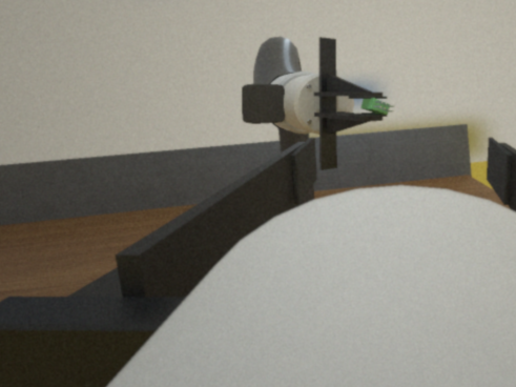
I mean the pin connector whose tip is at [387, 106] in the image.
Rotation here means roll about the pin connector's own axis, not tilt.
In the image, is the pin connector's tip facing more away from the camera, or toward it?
Toward

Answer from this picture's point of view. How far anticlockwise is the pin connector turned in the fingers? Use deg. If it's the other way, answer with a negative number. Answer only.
-18
